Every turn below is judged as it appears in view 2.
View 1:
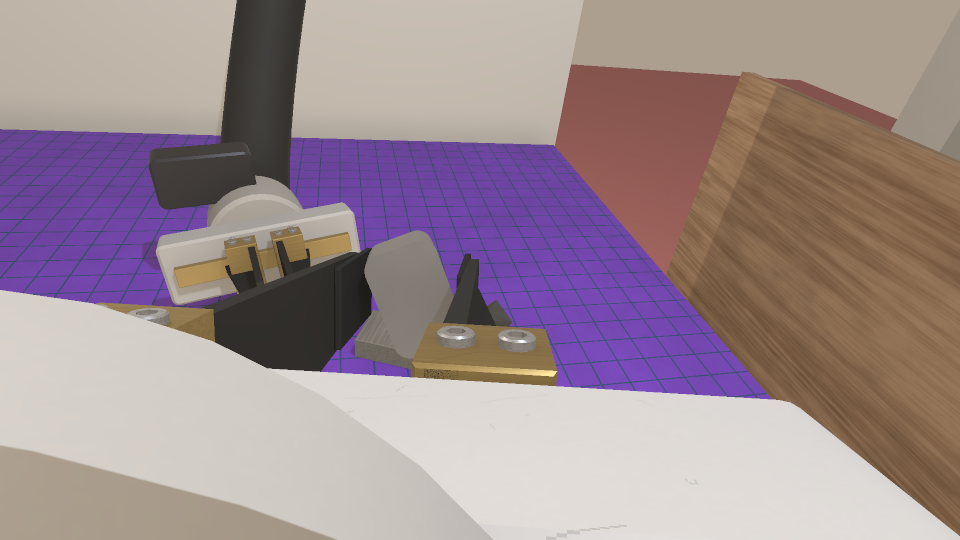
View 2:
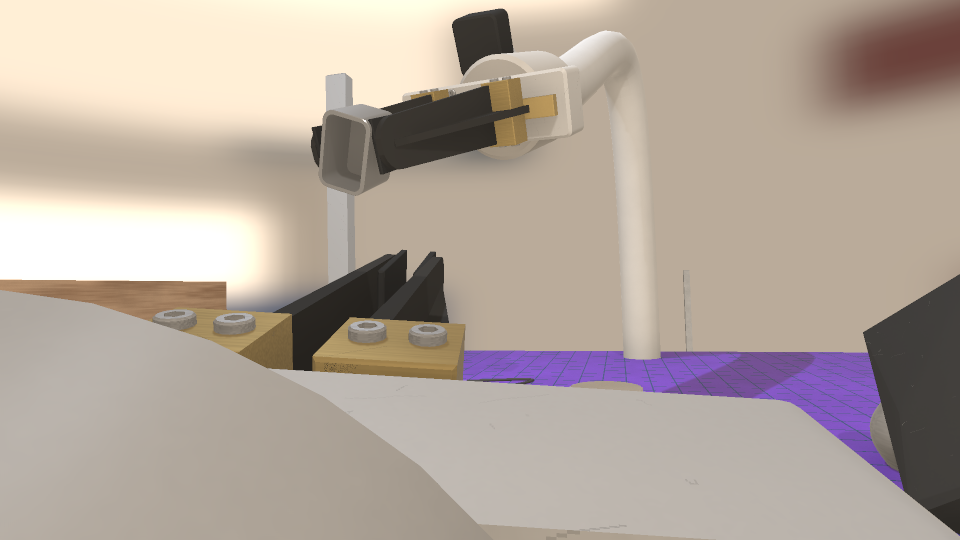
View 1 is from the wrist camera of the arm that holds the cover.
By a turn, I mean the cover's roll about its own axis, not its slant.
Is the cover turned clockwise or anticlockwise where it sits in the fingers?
Clockwise
